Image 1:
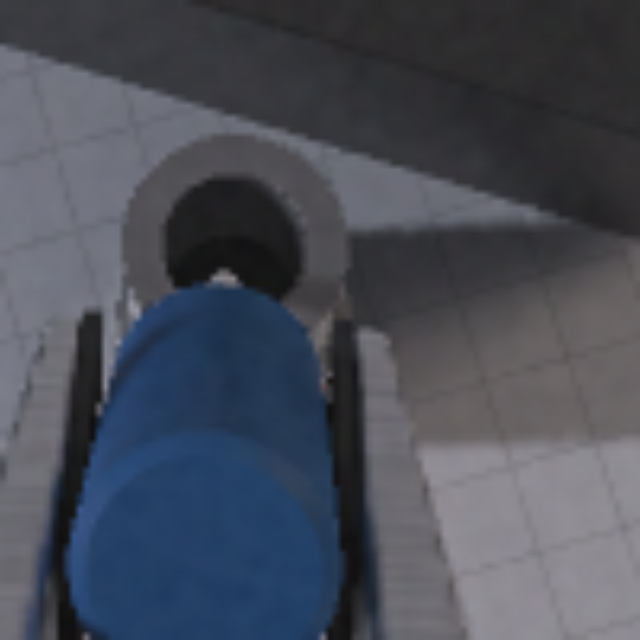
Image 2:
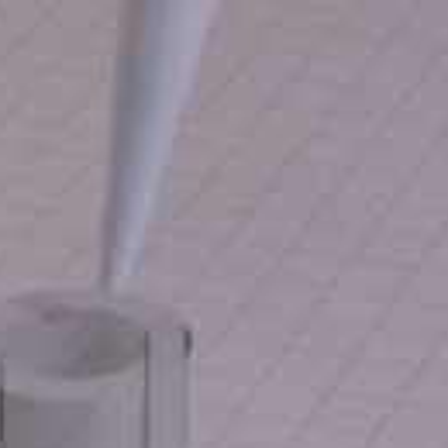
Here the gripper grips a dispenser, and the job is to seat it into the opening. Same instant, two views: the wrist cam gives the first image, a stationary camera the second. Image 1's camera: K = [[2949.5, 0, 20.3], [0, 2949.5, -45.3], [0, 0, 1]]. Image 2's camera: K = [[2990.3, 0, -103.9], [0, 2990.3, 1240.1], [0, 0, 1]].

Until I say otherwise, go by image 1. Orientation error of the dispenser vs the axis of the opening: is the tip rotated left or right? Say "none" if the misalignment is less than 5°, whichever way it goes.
none
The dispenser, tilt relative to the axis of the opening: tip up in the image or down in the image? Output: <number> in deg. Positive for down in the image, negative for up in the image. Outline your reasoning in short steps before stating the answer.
Tip at [224, 286]
50 mm back along its center line: [215, 420]
If it were straight, that would be at [229, 198]
The difference has a component of 218.8 px down in the image
At about 15.68 px/mm, that's 218.8 / 15.68 = 14.0 mm
Its tail end leans asin(14.0 / 50) = 16° that way, so its tip points up in the image
Final answer: -16
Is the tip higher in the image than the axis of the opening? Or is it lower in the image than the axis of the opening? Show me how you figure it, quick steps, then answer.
Tip at [224, 286], opening at [234, 246]
Gap along the axis ≈ 3.3 mm
Pushed straight in, it lands at [224, 290]
Its miss has a component of 44.6 px down in the image
Scale that way ≈ 12.21 px/mm
Offset = 44.6 / 12.21 = 3.7 mm
Final answer: lower
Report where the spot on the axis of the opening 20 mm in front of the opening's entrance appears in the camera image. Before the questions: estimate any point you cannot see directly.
[237, 212]
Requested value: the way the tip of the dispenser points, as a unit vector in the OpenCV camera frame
[0.08, -0.06, 0.99]
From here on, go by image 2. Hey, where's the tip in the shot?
[111, 288]
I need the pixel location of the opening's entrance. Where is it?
[73, 342]
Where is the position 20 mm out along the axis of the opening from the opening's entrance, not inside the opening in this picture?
[73, 91]
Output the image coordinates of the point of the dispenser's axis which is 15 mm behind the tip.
[149, 90]
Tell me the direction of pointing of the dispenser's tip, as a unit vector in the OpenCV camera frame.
[-0.16, 0.84, 0.52]
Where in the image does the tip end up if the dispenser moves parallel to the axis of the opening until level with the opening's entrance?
[110, 327]
